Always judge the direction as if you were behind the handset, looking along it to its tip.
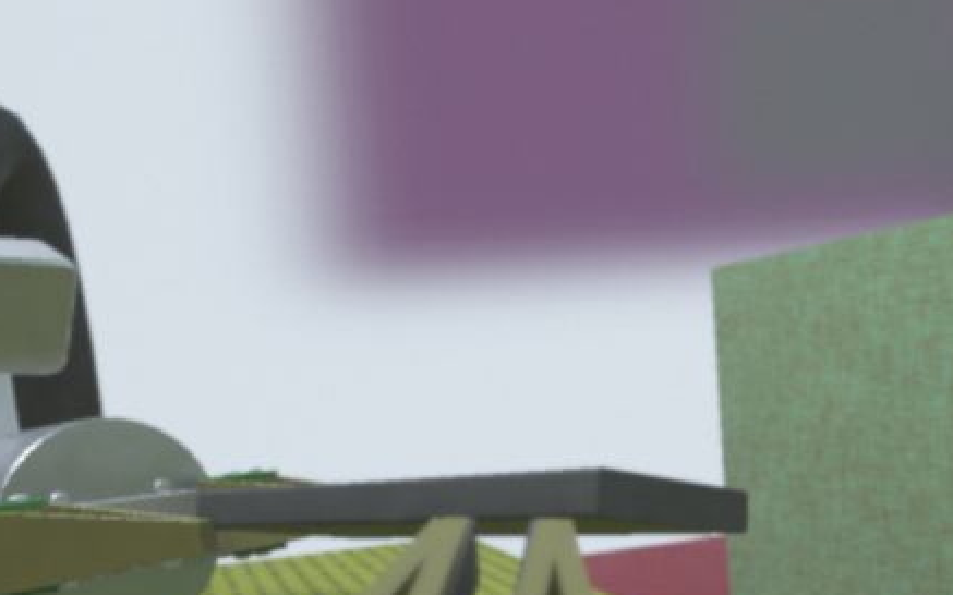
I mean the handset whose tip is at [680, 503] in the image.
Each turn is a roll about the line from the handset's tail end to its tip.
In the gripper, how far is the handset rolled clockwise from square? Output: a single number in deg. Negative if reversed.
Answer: -12.4
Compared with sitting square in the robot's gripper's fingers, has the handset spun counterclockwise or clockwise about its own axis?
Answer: Counterclockwise
